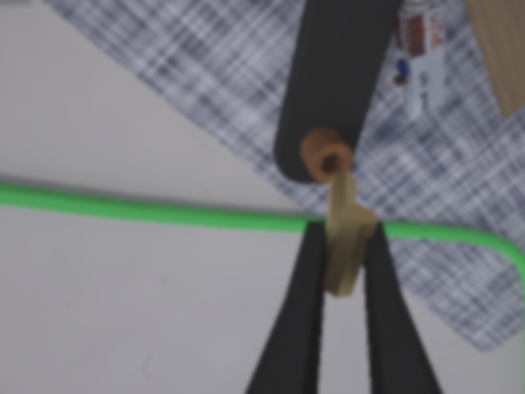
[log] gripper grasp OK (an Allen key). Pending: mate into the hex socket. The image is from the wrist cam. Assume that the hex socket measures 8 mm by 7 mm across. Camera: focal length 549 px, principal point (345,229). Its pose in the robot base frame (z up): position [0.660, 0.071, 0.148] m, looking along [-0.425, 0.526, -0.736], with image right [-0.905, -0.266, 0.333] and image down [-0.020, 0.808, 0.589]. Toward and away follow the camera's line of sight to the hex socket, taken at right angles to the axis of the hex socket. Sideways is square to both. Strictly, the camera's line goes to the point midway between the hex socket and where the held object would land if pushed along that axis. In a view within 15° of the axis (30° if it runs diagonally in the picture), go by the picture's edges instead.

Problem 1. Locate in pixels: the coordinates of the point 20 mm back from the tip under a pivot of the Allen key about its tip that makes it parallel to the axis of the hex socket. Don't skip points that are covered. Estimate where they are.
(367,222)
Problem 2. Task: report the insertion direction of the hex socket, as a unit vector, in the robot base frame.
[0.00, 0.00, -1.00]
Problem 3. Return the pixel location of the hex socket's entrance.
(332,164)
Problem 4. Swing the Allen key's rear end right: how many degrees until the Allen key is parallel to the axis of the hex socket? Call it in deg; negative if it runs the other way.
14
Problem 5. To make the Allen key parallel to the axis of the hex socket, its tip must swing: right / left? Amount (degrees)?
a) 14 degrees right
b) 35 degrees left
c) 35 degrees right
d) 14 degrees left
d
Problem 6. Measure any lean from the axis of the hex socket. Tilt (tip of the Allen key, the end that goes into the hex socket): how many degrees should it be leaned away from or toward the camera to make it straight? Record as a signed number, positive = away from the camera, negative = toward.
-15°
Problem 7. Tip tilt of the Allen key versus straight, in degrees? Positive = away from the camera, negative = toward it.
+15°
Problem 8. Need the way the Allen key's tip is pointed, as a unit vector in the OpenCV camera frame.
[0.00, -0.53, 0.85]
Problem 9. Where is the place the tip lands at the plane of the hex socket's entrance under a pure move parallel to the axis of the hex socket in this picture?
(332,164)
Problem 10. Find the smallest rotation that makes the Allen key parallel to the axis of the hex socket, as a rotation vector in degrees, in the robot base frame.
[-1, -21, 0]
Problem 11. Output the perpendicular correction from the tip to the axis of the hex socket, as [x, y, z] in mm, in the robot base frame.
[-0.1, -0.1, 0.0]
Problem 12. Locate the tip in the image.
(342,181)
